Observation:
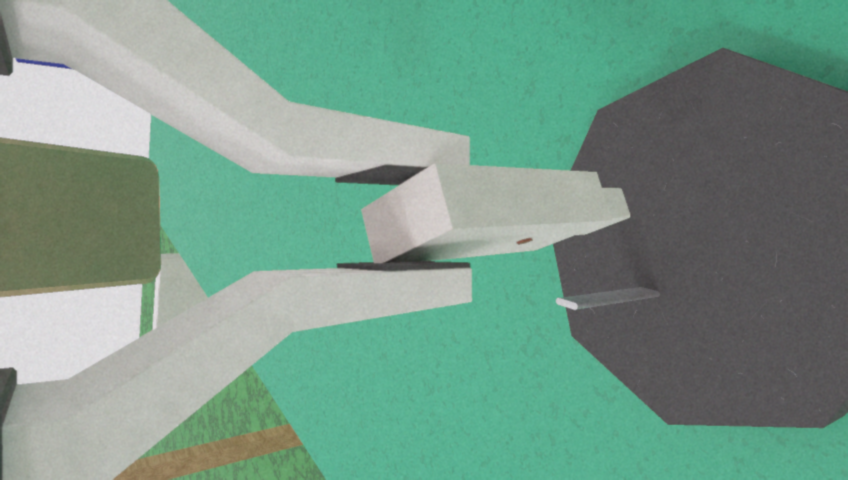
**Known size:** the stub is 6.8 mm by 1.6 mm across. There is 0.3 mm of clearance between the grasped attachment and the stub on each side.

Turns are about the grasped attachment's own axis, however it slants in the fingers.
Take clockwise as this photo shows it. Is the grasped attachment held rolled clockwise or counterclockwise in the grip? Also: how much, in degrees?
17 degrees counterclockwise
